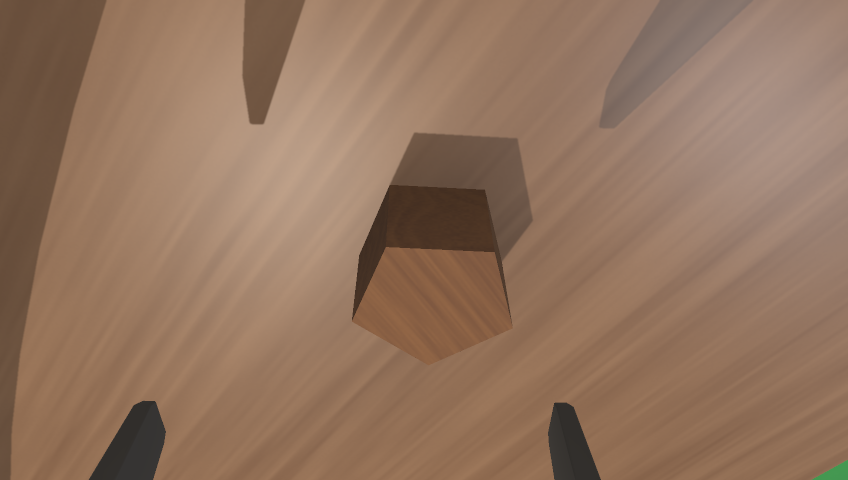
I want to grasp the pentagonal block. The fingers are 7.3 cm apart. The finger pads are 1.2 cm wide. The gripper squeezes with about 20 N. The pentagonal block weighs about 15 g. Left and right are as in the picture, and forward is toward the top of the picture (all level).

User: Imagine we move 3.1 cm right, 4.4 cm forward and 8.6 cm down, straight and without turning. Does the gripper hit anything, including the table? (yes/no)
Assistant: yes

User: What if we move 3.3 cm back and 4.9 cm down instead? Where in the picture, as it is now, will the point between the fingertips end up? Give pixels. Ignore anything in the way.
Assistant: (376, 350)

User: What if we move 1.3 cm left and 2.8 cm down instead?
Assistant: (308, 316)
